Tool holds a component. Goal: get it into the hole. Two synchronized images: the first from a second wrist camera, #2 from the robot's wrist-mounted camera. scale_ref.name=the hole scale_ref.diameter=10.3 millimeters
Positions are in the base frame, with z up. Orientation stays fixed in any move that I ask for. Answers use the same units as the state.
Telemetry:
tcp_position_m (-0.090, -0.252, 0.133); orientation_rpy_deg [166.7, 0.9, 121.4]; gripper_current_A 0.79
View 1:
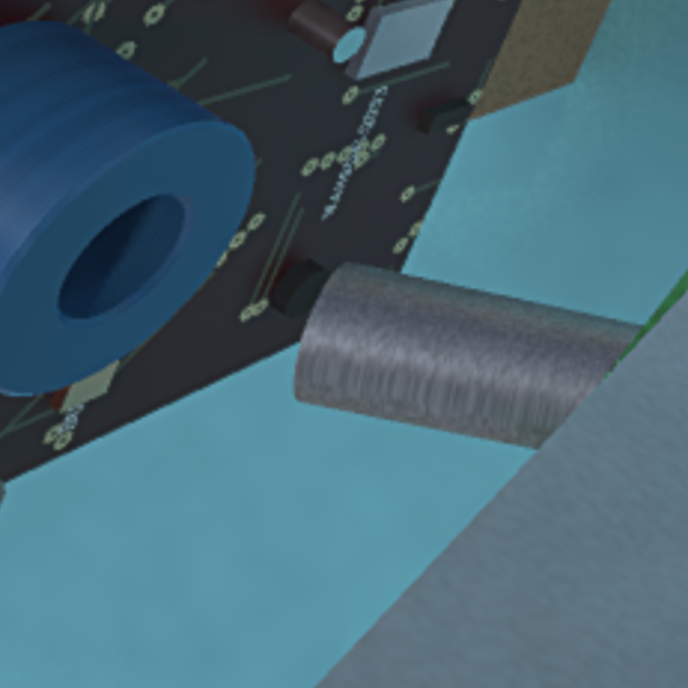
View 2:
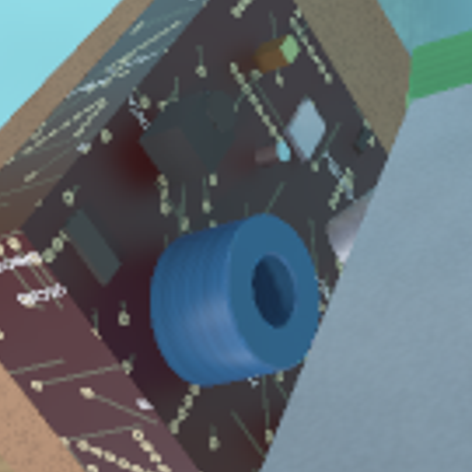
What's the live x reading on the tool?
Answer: -0.090

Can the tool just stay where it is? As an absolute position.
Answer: (-0.090, -0.252, 0.133)

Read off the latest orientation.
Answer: [166.7, 0.9, 121.4]
